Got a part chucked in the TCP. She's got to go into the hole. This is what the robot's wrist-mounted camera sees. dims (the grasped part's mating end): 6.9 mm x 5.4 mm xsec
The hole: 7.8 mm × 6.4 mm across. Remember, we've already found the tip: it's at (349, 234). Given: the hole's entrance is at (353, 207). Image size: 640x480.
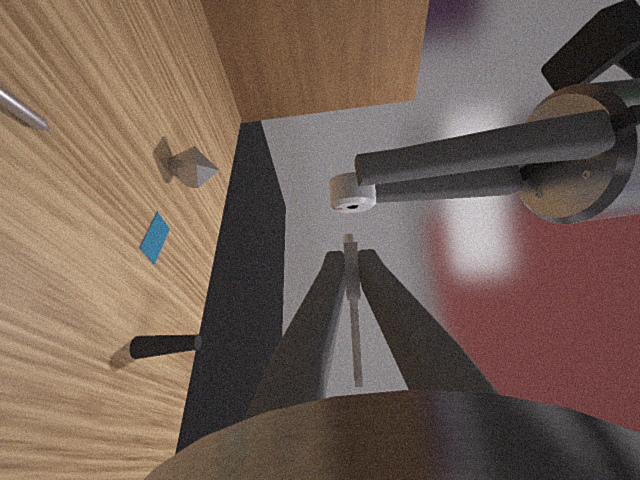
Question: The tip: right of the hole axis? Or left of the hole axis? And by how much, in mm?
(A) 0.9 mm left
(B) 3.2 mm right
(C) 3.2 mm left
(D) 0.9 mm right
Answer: C
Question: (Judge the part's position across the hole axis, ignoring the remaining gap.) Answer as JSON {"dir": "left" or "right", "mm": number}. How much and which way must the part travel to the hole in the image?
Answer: {"dir": "right", "mm": 3.2}
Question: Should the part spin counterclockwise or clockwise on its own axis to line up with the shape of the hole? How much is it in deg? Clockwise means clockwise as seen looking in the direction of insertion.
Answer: Can't tell exactly from this view: somewhere between 40.0° clockwise and 3.0° clockwise. A closer look or another angle would help.
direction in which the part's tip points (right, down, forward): [-0.05, -0.99, 0.15]
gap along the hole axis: 15.4 mm
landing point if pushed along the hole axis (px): (347, 207)
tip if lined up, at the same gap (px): (355, 234)
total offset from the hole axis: 3.2 mm
